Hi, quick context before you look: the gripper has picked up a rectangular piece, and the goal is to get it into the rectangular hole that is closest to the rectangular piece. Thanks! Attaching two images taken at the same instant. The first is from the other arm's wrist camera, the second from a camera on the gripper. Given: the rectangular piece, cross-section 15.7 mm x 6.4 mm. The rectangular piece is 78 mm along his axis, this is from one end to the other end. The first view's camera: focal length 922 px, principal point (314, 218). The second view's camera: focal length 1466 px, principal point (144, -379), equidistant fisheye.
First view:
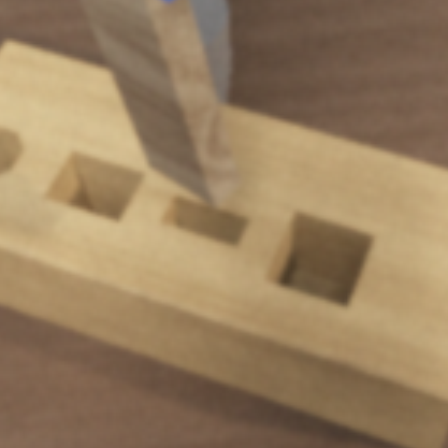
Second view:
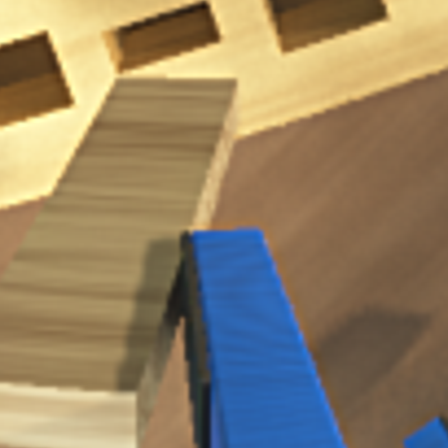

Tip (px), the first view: (194, 174)
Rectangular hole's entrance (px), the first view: (205, 220)
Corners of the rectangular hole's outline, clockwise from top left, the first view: (174, 194), (251, 218), (237, 247), (159, 222)
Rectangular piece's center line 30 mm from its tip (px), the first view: (149, 45)
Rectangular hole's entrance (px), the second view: (161, 37)
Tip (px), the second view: (177, 100)
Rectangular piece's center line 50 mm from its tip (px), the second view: (104, 271)
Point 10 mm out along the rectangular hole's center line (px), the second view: (159, 56)
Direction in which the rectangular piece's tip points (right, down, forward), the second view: [0.16, -0.03, 0.99]
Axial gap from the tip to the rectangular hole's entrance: 20.5 mm
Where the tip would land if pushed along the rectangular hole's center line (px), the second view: (180, 56)
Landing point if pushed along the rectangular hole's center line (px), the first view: (205, 238)

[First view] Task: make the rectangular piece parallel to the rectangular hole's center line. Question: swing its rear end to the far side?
No

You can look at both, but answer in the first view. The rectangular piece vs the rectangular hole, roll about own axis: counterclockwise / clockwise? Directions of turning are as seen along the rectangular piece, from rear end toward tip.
Clockwise

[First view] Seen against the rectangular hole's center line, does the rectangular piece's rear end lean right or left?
Left

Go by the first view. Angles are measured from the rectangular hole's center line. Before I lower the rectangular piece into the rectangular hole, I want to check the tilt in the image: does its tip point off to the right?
Yes

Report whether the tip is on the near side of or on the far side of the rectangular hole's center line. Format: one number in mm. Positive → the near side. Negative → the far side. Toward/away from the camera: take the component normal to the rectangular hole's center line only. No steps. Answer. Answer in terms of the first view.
4.0

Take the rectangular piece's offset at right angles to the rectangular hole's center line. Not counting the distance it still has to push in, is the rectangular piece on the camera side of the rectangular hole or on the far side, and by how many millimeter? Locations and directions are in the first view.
On the camera side, 4.0 mm.

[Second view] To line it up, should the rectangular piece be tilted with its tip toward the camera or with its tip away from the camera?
Tilt it 3° with its tip away from the camera.

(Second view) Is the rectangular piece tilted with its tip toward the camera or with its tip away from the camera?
It's tilted 3° with its tip toward the camera.

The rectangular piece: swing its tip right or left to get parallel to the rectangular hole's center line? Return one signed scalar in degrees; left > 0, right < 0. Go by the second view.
7

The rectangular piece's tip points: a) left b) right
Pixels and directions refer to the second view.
b

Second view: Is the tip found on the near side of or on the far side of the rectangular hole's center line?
Far side

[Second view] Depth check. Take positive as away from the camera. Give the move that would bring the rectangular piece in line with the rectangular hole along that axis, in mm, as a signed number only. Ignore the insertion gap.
-2.7
